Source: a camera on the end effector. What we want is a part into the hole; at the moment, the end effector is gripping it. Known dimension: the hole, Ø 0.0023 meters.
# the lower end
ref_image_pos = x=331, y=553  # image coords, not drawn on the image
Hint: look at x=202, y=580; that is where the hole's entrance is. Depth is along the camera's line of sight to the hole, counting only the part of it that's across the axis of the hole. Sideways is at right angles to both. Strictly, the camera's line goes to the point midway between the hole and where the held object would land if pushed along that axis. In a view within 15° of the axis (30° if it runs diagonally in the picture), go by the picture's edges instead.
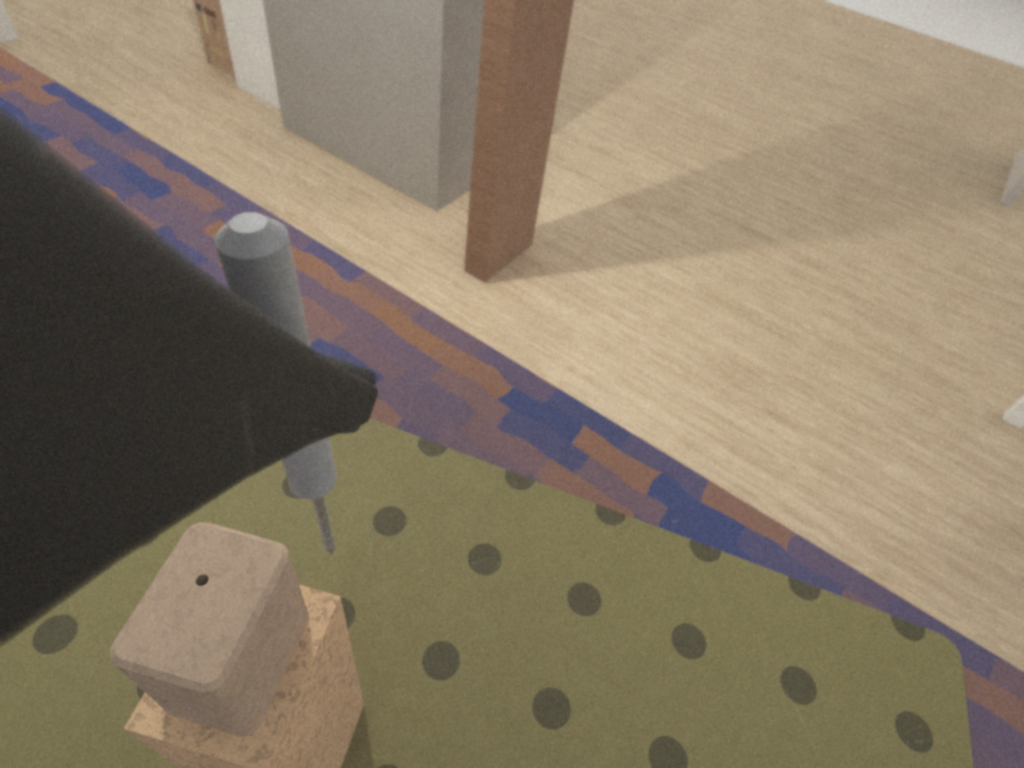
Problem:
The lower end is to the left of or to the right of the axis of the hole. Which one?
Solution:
right
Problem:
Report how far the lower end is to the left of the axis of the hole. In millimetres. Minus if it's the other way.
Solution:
-21.3
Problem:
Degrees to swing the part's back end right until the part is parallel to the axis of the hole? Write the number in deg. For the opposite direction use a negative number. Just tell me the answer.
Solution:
1
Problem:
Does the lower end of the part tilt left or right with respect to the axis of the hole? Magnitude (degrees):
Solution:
1° right
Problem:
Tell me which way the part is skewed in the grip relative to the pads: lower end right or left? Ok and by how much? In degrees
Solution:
2° right
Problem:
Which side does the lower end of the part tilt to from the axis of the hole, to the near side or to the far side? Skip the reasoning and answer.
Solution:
near side
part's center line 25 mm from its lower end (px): x=312, y=476
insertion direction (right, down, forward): [-0.11, 0.65, 0.75]
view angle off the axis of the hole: 29°
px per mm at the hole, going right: 6.2
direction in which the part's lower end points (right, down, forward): [-0.09, 0.66, 0.74]
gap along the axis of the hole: 9.5 mm
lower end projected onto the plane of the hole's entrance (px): x=336, y=576
